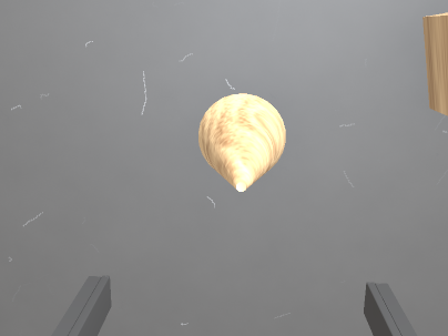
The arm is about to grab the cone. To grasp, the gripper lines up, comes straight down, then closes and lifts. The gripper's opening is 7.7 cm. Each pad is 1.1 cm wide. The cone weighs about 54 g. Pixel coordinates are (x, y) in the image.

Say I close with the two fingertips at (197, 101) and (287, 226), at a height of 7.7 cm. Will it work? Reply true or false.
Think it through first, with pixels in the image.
Way in: clear.
The fingers overlap it by 2.1 cm from their tips.
Width at the pads: 1.5 cm
Once gripped, the pads press on it about 15° from head-on.
Weight: about 54 g
Center of mass: (241, 147), 0.2 cm horizontally from the middle of where it's gripped
The pads can hold that.
Answer: true
